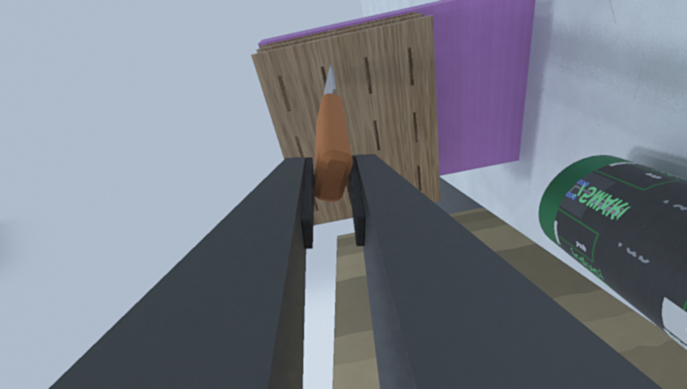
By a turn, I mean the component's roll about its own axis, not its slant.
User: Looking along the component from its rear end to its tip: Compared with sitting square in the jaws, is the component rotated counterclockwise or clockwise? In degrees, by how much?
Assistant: 16° clockwise
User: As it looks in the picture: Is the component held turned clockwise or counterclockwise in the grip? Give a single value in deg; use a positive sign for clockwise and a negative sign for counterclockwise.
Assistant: 16
